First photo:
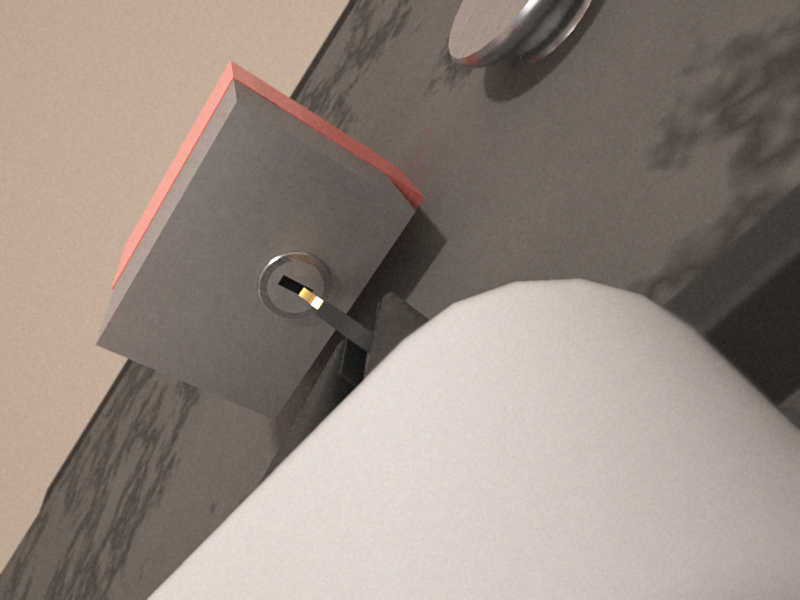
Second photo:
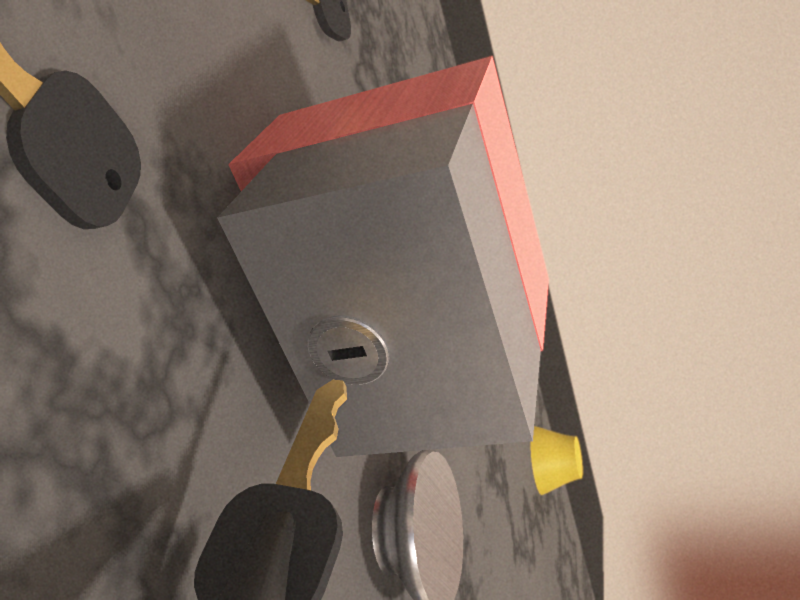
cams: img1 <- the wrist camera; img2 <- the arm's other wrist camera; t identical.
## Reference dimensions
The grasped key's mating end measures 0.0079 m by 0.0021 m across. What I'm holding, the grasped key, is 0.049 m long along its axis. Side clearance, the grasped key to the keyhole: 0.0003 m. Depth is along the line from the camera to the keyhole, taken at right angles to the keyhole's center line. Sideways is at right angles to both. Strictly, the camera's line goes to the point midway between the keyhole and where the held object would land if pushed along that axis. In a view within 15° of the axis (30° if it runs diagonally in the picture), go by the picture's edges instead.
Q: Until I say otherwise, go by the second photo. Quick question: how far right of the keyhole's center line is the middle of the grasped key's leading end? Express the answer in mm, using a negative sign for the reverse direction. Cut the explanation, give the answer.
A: 1.1

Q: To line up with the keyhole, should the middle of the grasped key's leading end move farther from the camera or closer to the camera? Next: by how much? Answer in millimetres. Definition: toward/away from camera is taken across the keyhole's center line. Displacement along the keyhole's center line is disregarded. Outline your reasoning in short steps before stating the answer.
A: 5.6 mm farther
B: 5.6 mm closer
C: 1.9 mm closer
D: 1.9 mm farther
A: The second photo: tip at (339, 382), keyhole at (347, 353)
The first photo: tip at (304, 293), keyhole at (295, 287)
Let g be the gap along the axis, d the offset away from the second photo's camera, and s the offset to the right in the second photo
s ≈ 1.1 mm
In the second photo it looks 6.3 mm out along the axis: 0.67 g + 0.74 d = 6.3
In the first photo it looks 1.7 mm across the axis (right is positive): 0.99 d - 0.12 s = 1.7
Solving: g = 7.4 mm, d = 1.9 mm
Answer: C

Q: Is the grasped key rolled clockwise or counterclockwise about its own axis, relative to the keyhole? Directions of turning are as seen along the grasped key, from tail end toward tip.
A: clockwise

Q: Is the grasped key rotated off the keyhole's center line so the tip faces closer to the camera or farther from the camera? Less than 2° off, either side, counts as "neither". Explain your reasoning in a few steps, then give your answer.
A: If it were straight, the grasped key would be seen about 44° from end-on
It's seen about 62° from end-on
Its tail end leans 62 - 44 = 18° farther from the camera, so its tip points closer to the camera
Answer: closer

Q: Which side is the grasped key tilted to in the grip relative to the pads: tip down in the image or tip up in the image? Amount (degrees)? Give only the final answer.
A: up, 21°
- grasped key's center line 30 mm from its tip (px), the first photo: (362, 334)
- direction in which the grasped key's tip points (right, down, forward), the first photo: [-0.49, -0.28, 0.82]
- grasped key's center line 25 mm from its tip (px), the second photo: (294, 491)
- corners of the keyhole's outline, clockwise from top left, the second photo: (327, 350), (362, 345), (367, 356), (331, 360)
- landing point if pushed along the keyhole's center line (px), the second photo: (349, 361)
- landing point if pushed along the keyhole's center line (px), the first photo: (301, 281)
